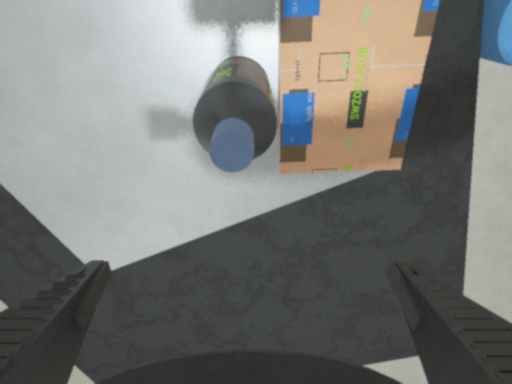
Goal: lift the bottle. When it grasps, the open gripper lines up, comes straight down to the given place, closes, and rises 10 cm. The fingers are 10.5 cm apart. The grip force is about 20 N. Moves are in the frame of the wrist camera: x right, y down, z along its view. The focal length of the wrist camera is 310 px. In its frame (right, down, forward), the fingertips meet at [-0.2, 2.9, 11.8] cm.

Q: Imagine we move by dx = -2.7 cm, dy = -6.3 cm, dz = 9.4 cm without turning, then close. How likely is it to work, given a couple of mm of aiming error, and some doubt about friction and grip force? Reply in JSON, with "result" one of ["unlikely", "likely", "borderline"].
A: {"result": "likely"}
